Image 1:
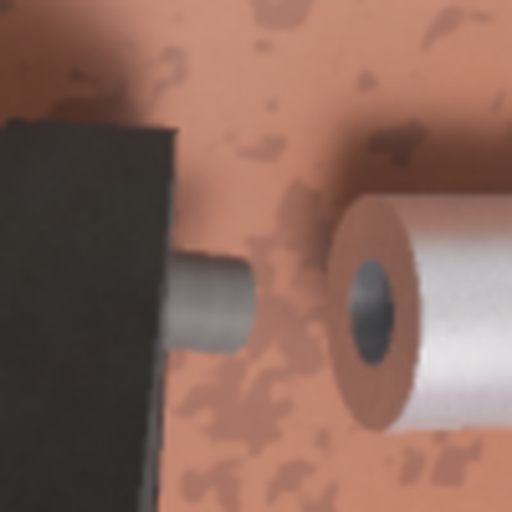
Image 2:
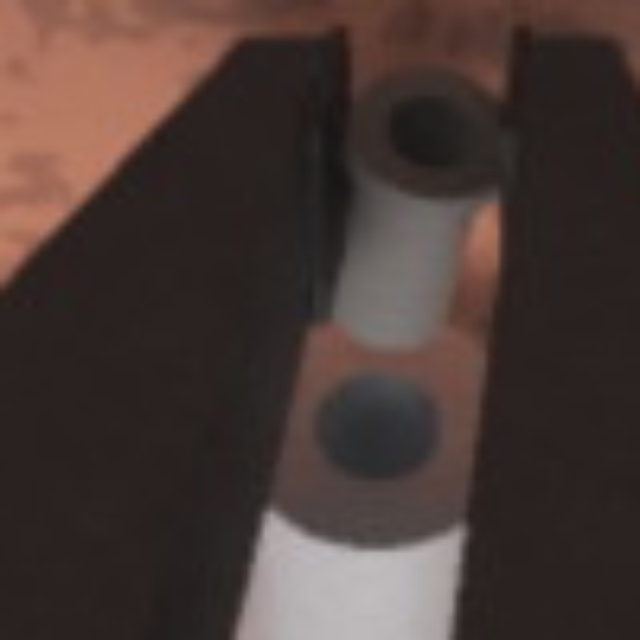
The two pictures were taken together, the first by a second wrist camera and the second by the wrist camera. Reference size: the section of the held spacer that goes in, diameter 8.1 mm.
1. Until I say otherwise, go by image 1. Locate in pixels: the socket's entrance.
[370, 312]

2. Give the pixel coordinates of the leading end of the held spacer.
[235, 305]

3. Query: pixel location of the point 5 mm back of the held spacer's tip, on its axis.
[179, 299]

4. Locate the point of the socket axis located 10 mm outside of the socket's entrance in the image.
[260, 314]

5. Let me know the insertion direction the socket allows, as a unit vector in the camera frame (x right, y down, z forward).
[0.93, 0.06, 0.37]

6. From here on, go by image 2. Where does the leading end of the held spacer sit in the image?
[388, 299]

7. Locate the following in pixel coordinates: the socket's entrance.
[378, 424]

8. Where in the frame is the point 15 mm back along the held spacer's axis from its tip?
[427, 153]

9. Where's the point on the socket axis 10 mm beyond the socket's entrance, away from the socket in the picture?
[385, 335]

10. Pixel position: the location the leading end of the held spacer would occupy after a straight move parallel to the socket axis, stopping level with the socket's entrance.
[380, 403]

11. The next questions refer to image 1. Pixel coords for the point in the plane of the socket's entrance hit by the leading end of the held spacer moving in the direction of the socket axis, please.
[363, 302]

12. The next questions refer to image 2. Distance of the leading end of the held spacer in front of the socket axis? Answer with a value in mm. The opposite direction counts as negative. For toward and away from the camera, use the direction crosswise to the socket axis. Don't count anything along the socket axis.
-1.7

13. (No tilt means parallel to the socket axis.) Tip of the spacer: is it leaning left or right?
Left.

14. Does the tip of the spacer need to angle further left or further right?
Further right
